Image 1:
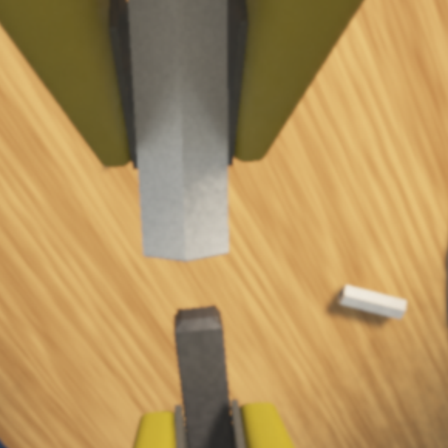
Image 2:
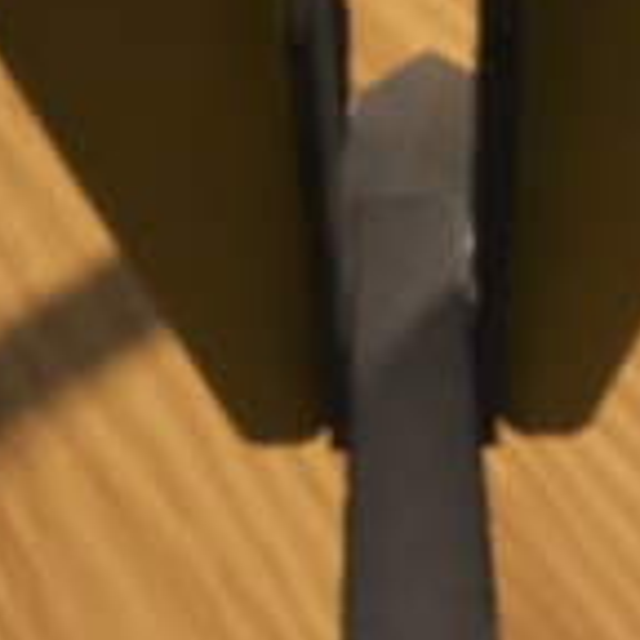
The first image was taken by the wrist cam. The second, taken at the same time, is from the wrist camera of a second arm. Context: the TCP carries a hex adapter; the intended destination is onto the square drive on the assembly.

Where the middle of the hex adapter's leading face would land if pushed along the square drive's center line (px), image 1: (189, 284)
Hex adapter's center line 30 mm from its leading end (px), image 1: (178, 25)
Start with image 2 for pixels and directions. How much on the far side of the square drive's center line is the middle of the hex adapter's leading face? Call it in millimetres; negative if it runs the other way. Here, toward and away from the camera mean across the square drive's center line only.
11.7
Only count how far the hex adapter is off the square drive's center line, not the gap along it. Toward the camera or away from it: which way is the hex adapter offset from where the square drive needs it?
Away
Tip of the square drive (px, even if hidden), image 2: (408, 239)
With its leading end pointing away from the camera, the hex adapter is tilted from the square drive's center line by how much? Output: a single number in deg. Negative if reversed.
0
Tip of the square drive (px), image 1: (196, 312)
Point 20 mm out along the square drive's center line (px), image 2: (405, 106)
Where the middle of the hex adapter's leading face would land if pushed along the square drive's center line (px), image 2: (400, 416)
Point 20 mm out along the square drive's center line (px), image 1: (180, 157)
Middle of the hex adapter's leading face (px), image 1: (185, 249)
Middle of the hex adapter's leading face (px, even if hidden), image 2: (400, 371)
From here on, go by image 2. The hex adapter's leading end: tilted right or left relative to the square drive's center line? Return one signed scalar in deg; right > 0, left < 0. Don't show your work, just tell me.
-4
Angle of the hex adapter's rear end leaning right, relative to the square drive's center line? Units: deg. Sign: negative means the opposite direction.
4
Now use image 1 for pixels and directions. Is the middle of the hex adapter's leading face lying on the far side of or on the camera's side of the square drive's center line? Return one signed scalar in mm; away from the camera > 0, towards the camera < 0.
11.7
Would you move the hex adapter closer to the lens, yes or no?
Yes
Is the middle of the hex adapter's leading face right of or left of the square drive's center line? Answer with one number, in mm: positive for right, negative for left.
-0.6
